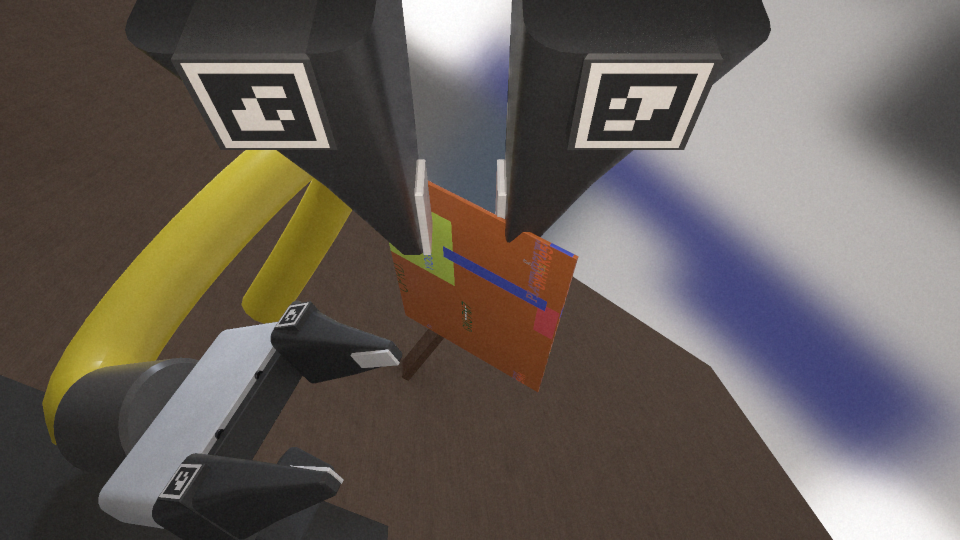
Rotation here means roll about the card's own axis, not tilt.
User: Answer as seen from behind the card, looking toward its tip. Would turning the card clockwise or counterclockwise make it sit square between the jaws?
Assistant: counterclockwise
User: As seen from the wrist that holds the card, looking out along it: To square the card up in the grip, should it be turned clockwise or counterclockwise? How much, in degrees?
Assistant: counterclockwise, 32°
